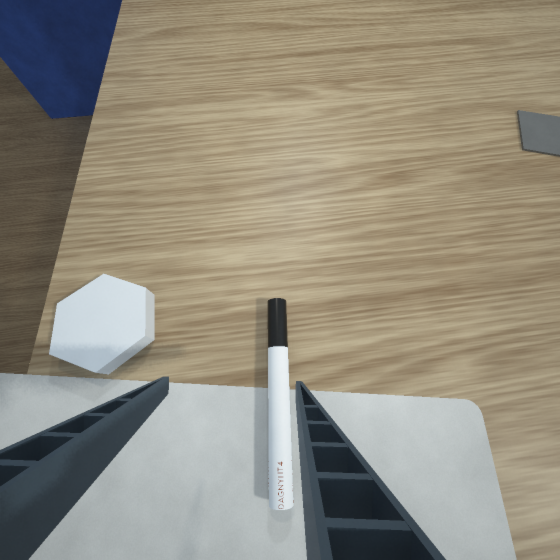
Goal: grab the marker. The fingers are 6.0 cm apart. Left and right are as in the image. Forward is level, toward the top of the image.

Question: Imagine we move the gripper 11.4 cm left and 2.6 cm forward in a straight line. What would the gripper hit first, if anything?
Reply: Nothing
